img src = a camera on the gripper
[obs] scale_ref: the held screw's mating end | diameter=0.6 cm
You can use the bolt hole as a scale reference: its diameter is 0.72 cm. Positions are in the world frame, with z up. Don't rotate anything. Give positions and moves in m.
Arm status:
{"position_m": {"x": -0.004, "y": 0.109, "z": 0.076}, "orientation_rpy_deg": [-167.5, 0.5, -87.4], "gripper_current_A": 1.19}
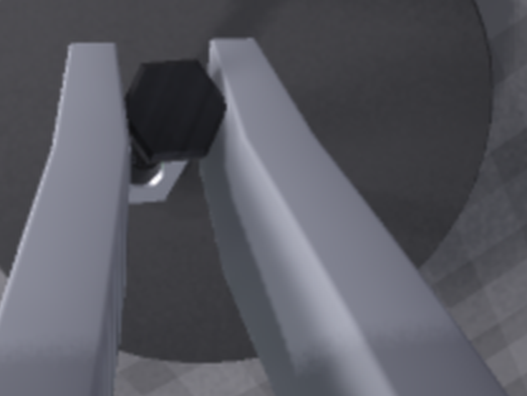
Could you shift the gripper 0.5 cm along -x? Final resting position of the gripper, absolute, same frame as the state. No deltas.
{"x": -0.009, "y": 0.109, "z": 0.076}
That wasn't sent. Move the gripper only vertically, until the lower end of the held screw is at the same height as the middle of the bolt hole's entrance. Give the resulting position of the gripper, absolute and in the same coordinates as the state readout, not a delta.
{"x": -0.004, "y": 0.109, "z": 0.067}
